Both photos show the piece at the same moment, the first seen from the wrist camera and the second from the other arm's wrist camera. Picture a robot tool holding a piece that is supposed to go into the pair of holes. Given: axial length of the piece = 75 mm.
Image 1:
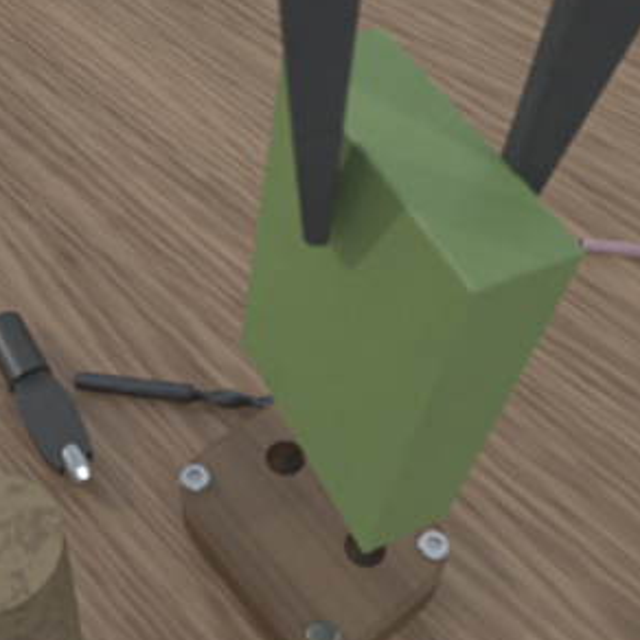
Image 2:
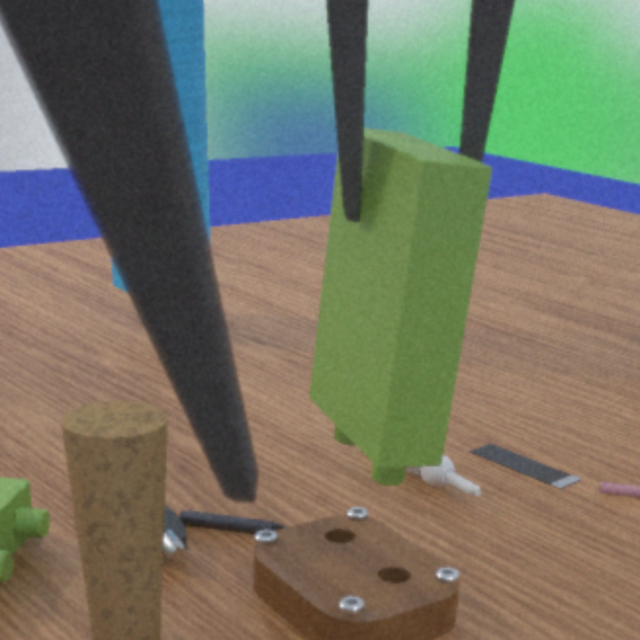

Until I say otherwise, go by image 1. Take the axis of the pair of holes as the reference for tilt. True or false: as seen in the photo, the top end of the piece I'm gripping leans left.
False
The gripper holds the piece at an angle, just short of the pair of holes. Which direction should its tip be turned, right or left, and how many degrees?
Right, 5 degrees
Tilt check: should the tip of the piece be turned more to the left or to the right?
right
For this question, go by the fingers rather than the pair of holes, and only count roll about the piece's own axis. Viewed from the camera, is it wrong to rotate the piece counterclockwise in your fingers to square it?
Yes
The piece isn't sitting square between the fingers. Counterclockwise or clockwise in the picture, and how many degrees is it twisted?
Counterclockwise, 26°
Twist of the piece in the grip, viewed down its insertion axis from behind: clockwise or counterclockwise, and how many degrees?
Counterclockwise 26°
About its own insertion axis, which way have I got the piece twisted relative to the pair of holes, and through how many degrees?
Clockwise, through 11 degrees.
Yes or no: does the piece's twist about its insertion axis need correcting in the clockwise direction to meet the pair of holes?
No
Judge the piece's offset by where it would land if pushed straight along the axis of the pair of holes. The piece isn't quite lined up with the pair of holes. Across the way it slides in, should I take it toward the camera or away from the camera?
away
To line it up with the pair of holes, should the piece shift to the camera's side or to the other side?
the other side
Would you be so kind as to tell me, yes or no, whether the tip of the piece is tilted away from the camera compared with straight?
No
